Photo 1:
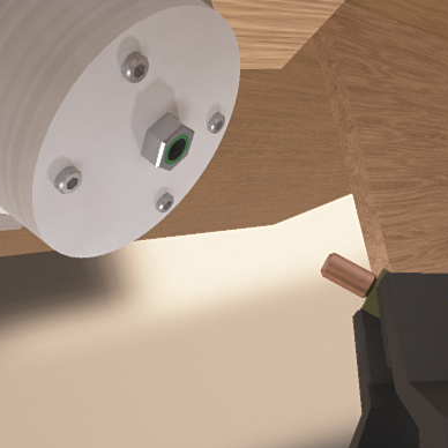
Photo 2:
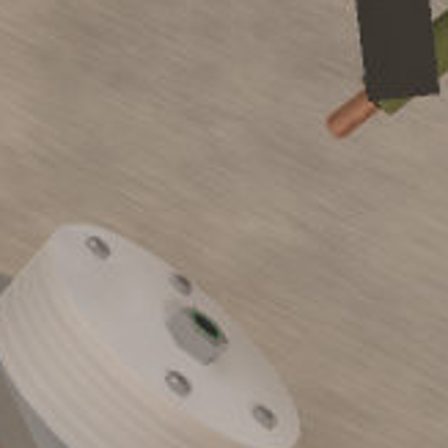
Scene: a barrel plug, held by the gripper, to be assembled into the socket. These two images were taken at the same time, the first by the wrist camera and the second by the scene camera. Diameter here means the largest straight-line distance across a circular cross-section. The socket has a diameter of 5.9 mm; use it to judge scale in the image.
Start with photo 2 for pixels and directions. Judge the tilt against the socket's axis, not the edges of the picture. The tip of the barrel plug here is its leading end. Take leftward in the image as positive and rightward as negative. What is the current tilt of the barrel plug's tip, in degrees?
10°
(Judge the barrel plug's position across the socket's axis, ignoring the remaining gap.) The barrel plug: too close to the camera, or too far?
Too far
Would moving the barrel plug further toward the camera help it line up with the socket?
Yes
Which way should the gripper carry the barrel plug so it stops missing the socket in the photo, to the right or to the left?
It should carry it to the right.
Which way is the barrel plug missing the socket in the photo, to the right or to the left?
It's missing it to the left.
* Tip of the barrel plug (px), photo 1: (324, 262)
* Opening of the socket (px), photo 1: (176, 149)
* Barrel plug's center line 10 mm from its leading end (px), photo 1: (368, 285)
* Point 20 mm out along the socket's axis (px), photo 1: (245, 202)
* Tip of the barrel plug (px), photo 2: (331, 131)
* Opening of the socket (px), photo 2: (206, 325)
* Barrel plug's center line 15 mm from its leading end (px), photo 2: (392, 83)
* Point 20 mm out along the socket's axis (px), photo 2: (272, 251)
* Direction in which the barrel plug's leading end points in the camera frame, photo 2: [-0.77, 0.61, 0.17]
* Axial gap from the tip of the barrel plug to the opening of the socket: 43.8 mm
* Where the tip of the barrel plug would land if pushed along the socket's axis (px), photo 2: (188, 292)
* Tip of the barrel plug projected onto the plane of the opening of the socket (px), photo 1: (157, 133)
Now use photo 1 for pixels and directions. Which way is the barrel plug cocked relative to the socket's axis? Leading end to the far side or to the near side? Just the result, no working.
Near side
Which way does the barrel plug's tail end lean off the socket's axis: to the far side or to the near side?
Far side
